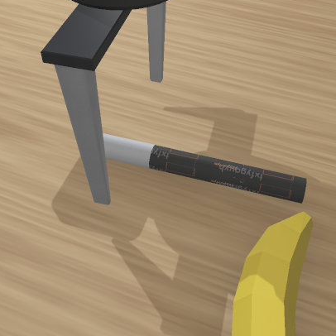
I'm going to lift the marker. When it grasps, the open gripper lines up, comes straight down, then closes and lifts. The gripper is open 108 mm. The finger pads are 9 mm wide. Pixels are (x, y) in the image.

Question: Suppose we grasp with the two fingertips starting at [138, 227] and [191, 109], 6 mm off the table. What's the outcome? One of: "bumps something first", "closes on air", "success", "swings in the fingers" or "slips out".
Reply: success
